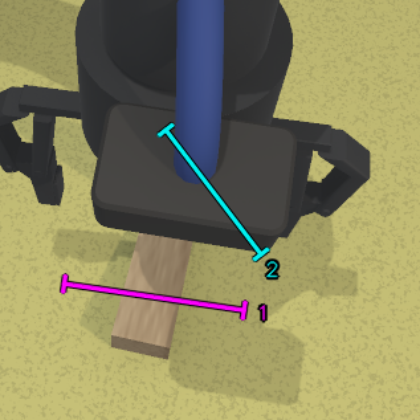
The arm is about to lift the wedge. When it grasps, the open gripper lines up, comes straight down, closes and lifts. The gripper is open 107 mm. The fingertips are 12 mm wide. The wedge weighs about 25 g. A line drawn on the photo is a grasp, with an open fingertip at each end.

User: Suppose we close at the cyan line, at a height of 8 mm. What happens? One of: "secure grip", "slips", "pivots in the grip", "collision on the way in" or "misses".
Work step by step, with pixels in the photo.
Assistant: Open fingertips: [165, 130] and [261, 254]
Way in: clear.
Between the pads: nothing. They close 22 mm to the side of it.
Answer: misses
